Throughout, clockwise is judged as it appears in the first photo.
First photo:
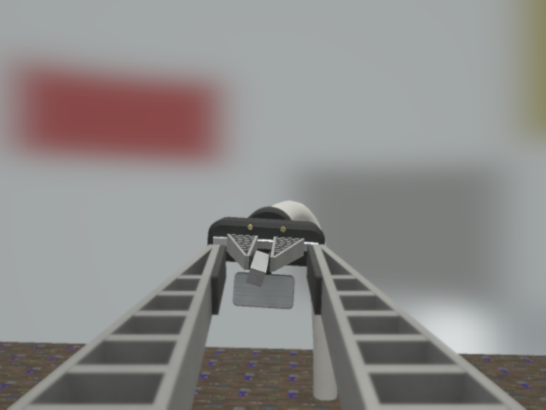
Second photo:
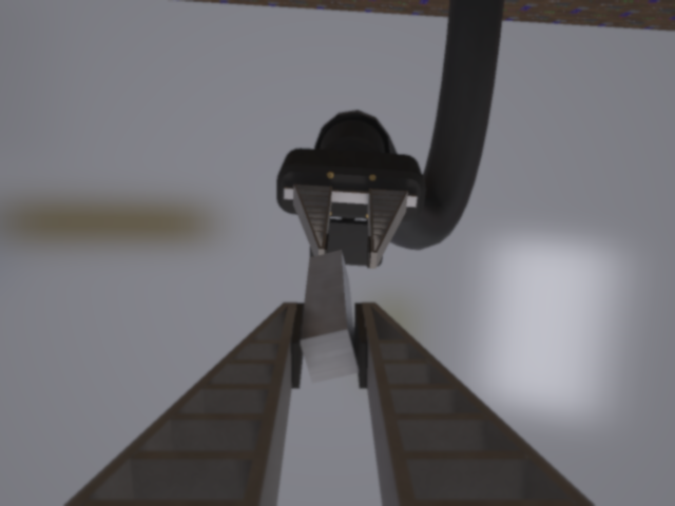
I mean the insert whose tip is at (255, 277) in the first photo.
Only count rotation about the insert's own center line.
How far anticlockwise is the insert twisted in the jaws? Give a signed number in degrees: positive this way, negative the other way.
-14
